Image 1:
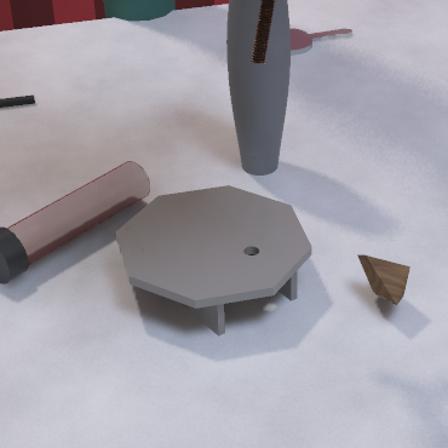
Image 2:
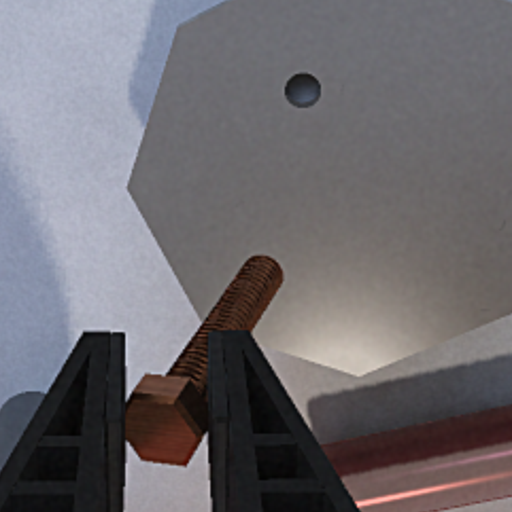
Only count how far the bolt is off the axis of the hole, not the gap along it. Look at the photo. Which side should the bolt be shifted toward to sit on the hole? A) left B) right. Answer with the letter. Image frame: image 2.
B
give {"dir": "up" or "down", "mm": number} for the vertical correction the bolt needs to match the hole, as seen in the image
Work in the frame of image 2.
{"dir": "up", "mm": 1.3}
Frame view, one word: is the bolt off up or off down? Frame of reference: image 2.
down
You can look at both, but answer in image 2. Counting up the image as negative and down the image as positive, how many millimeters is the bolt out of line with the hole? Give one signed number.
+1.3 mm
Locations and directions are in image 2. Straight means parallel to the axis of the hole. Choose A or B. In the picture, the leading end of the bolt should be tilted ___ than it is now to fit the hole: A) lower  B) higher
A
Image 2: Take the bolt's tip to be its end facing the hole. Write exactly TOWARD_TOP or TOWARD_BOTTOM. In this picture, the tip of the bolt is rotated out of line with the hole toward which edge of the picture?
TOWARD_TOP
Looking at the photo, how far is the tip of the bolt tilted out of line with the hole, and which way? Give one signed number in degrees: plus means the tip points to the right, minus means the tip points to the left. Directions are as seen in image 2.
16°
